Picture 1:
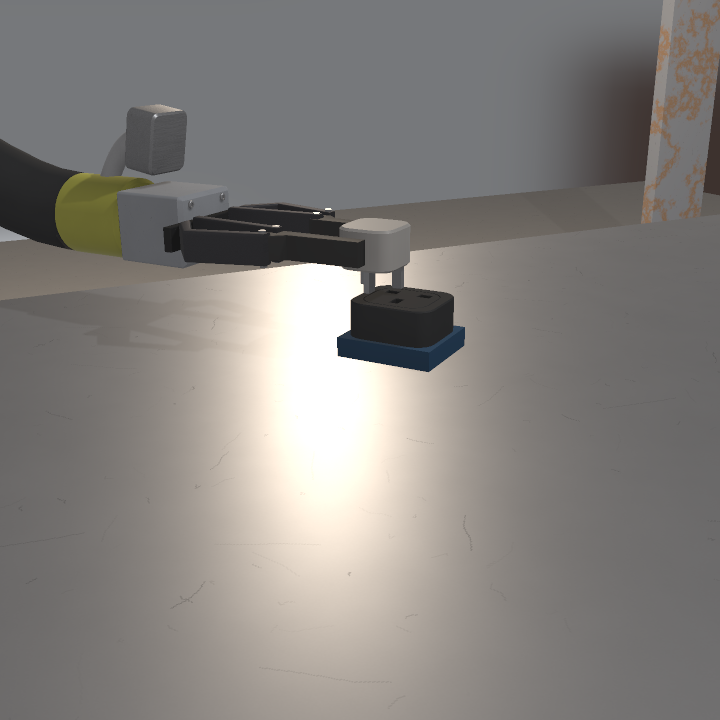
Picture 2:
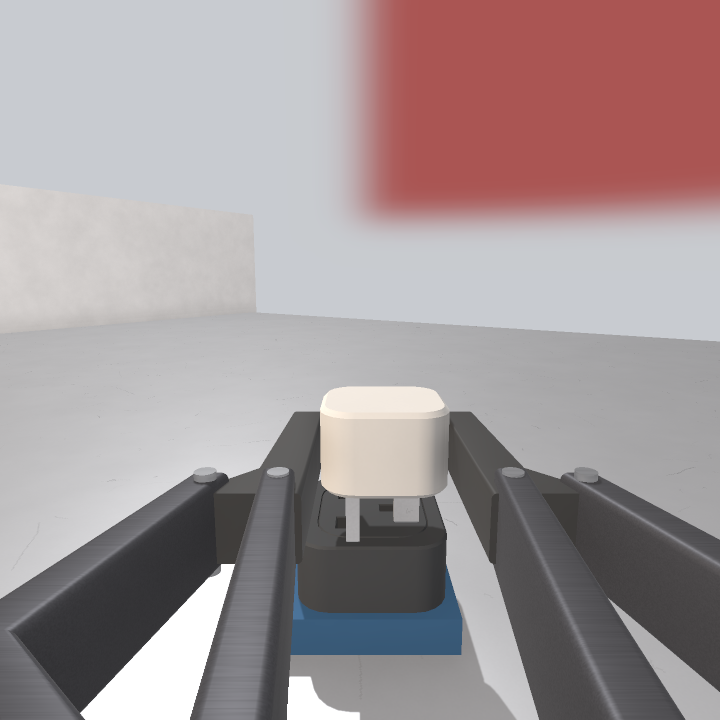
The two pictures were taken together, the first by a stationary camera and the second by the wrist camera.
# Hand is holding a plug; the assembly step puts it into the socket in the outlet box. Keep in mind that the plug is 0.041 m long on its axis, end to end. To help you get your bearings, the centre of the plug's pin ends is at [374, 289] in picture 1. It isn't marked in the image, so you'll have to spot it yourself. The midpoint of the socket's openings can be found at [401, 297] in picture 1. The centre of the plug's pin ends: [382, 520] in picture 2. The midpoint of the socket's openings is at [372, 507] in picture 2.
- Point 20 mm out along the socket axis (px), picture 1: [402, 265]

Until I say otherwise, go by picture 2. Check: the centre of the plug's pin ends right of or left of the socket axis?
Right

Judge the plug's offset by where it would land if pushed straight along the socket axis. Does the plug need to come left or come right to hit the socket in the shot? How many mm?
Left, 4 mm
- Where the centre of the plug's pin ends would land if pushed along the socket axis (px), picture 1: [374, 295]
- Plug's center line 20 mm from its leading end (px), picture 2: [383, 461]
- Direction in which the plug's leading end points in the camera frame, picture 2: [0.00, 0.99, 0.17]

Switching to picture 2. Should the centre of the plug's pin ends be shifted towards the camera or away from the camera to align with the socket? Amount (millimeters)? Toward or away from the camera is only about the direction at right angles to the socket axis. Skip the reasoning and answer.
17 mm away
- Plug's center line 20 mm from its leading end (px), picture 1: [375, 257]
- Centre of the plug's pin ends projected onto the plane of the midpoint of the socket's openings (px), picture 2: [382, 531]
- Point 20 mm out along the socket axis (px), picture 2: [372, 454]

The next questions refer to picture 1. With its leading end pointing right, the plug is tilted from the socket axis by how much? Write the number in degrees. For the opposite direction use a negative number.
0
